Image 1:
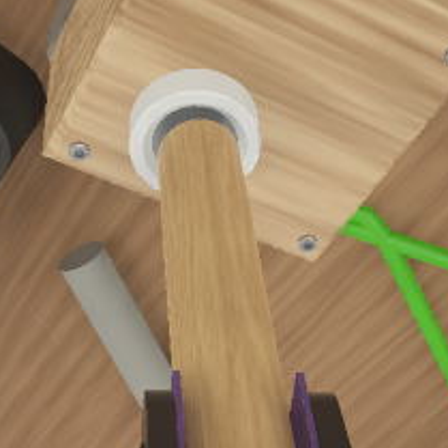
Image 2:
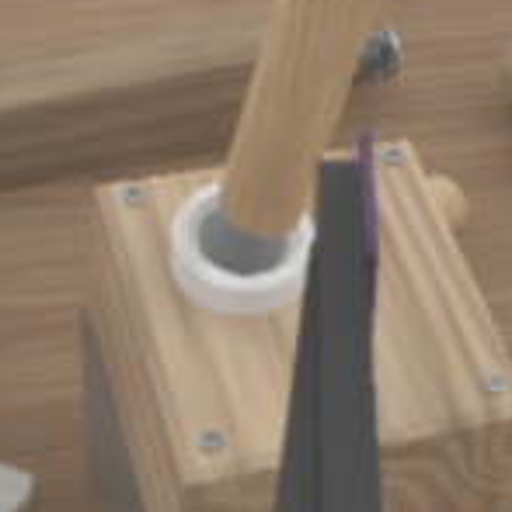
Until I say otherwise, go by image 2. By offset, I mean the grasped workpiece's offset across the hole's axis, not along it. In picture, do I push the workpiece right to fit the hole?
No

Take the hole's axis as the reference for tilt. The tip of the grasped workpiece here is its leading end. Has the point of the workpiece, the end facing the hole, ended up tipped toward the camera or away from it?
Toward the camera

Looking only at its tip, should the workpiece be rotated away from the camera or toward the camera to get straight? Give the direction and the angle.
Away from the camera, 6°

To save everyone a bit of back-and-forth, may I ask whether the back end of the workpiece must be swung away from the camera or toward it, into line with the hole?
Toward

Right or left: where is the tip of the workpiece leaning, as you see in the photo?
left

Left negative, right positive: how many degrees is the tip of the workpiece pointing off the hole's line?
-6°

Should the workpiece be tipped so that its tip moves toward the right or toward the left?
Its tip should move toward the right.

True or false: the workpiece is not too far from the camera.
False
